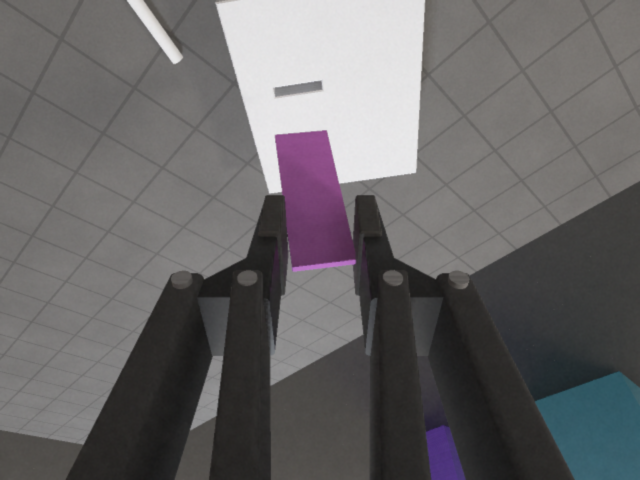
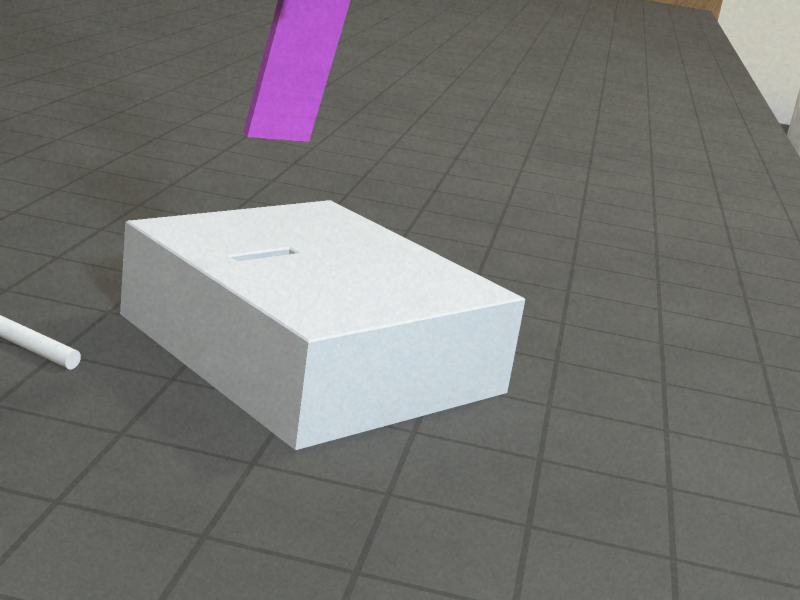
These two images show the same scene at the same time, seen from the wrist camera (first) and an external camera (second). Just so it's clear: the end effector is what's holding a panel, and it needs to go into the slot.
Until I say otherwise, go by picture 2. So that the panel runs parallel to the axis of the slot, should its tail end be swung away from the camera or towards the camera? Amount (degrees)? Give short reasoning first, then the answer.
If it were straight, the panel would be seen about 76° from end-on
It's seen about 70° from end-on
Its tail end leans 76 - 70 = 6° towards the camera, so its tip points away from the camera
=> away, 6°
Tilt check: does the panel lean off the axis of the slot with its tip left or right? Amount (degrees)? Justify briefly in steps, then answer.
Tip at (276, 137)
30 mm back along its center line: (305, 34)
If it were straight, that would be at (287, 28)
The difference has a component of 17.9 px right
At about 3.79 px/mm, that's 17.9 / 3.79 = 4.7 mm
Its tail end leans asin(4.7 / 30) = 9° that way, so its tip points left
=> left, 9°
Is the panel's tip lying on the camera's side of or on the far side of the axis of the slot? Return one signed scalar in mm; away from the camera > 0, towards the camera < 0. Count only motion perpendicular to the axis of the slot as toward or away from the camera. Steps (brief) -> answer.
Picture 2: tip at (276, 137), slot at (264, 253)
Picture 1: tip at (300, 134), slot at (298, 89)
Let g be the gap along the axis, d the offset away from picture 2's camera, and s the offset to the right in picture 2
s ≈ -0.1 mm
In picture 2 it looks 32.3 mm out along the axis: 0.94 g + 0.34 d = 32.3
In picture 1 it looks 15.8 mm out along the axis: 0.46 g - 0.77 d + 0.45 s = 15.8
Solving: g = 34.4 mm, d = 0.0 mm
=> 0.0
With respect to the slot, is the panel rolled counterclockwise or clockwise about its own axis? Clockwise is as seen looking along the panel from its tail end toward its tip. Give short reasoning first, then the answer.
Across its tip, its midline runs from (245, 135) to (306, 139)
Matched to the slot, that would run from (247, 137) to (304, 138)
So it's rolled about 7° clockwise
=> clockwise
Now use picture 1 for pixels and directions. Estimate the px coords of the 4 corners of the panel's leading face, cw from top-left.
(274, 134), (327, 129), (326, 135), (274, 140)
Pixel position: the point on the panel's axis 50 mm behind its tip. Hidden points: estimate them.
(321, 249)
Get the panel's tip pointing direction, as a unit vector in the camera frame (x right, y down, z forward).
[-0.15, -0.83, 0.54]
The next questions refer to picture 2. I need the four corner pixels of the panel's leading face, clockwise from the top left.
(242, 132), (304, 137), (308, 142), (247, 137)
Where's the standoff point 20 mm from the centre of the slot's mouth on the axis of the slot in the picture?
(271, 187)
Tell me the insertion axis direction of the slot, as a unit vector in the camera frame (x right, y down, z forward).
[-0.14, 0.92, 0.36]
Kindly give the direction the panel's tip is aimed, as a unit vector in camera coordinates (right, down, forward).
[-0.30, 0.85, 0.44]
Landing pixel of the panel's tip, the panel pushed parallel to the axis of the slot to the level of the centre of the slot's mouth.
(264, 253)
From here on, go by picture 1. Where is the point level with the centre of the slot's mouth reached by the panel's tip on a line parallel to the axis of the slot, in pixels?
(297, 89)
